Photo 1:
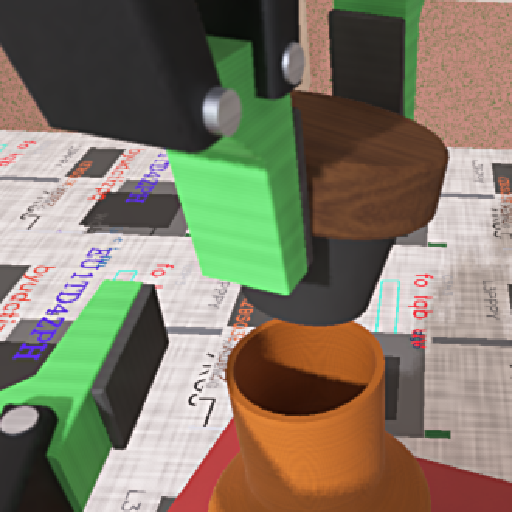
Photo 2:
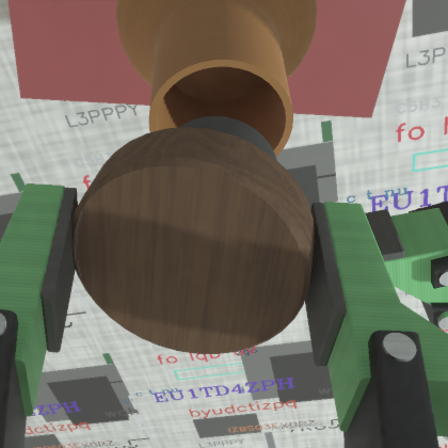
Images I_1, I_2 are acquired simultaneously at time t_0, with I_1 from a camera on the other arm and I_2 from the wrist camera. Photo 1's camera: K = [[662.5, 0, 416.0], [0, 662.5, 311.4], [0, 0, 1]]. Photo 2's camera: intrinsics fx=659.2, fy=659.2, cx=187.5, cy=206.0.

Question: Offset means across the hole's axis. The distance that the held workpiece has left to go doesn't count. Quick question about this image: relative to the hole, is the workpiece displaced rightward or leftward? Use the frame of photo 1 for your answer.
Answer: It's displaced rightward.
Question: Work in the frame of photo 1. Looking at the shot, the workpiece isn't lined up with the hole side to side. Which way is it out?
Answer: Right
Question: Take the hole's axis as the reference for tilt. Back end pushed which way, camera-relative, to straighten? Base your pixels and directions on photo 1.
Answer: Toward the camera.
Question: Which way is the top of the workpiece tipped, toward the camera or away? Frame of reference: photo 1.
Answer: away
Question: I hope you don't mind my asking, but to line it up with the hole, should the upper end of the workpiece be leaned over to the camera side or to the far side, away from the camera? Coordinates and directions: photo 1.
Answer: Camera side
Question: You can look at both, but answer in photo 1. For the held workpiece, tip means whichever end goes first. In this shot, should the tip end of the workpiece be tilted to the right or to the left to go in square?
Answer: It should be tilted to the right.
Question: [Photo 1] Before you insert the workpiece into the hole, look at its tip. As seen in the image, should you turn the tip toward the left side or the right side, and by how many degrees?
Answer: The right side, 12 degrees
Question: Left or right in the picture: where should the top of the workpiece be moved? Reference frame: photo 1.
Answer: Left
